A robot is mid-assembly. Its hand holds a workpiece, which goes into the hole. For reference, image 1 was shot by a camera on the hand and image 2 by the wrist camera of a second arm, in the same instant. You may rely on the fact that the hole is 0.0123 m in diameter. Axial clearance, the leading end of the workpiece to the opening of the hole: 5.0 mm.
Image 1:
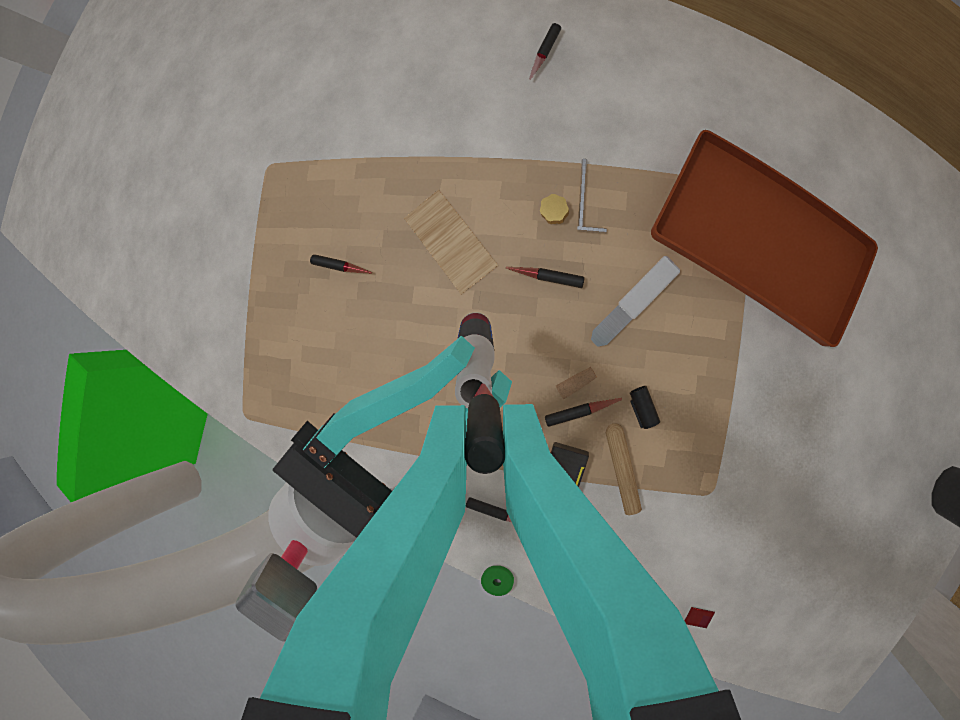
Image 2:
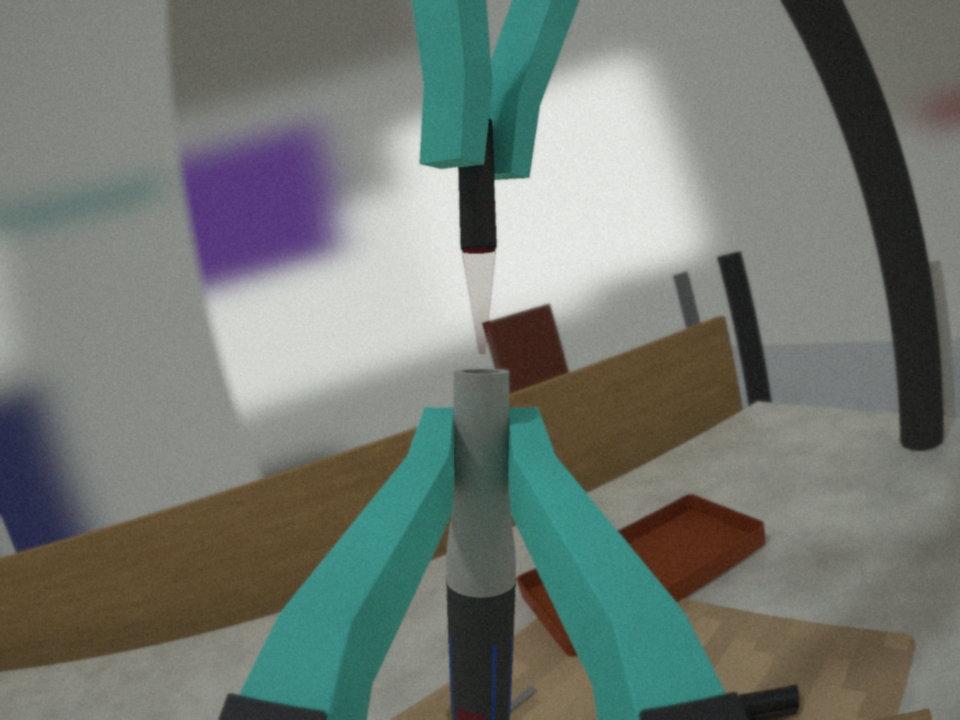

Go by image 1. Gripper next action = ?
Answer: Swing the workpiece's rear end 3° away from the camera, pivoting on its leading end. Move the workpiece 4.6 mm left and 4.5 mm away from the camera. Then guide it straight in.
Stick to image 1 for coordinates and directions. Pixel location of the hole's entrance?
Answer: (473, 391)
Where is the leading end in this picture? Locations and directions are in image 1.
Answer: (483, 385)
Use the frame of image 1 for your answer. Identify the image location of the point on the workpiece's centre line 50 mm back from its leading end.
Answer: (484, 422)
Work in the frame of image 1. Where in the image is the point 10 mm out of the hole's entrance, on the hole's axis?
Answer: (473, 398)
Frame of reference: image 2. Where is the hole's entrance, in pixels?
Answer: (481, 371)
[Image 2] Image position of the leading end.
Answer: (482, 353)
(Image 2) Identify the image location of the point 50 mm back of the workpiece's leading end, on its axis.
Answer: (477, 202)
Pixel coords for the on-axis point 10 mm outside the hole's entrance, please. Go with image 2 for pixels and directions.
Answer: (481, 339)
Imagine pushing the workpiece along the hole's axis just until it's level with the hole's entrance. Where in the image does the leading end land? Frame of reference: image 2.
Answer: (482, 369)
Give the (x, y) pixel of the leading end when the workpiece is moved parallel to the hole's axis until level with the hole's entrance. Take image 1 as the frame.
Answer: (483, 382)
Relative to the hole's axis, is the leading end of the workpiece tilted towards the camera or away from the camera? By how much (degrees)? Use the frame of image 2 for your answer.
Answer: Towards, 2°
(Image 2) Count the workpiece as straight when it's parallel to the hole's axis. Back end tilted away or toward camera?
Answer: away
